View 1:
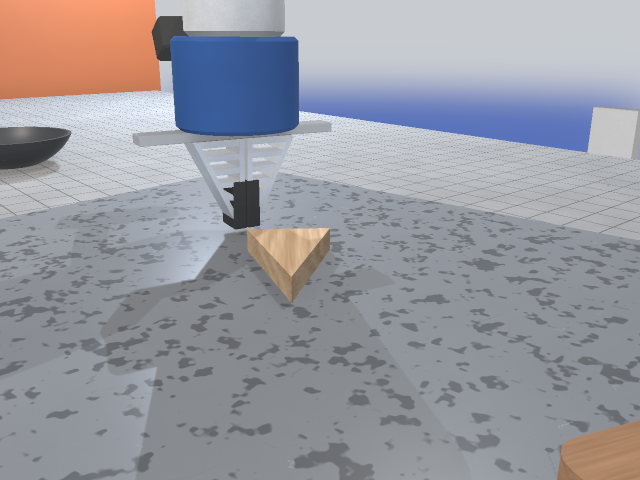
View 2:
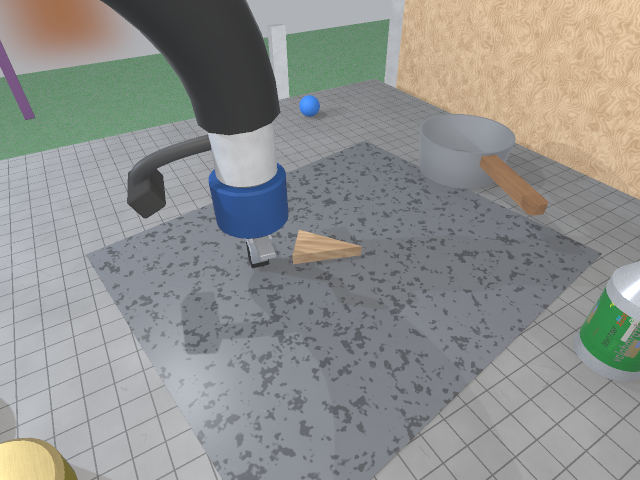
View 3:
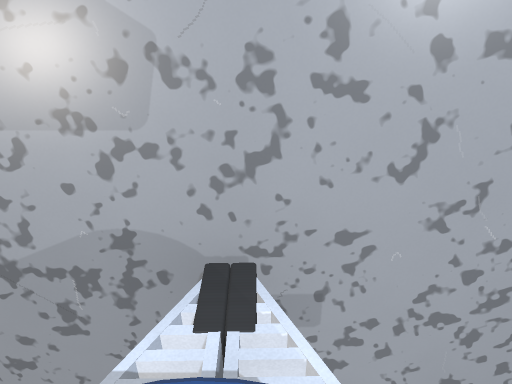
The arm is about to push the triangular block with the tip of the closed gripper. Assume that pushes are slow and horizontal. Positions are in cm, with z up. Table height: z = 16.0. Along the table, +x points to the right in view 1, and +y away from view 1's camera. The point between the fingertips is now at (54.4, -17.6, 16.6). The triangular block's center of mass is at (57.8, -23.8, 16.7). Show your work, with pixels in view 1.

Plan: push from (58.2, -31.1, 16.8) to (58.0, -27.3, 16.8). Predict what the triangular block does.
Center of mass: (289, 254)
Path: (292, 304) to (290, 274)
The line of the push goes through the center of mass.
That leaves almost no lever to turn it.
Answer: It slides along with almost no turn.
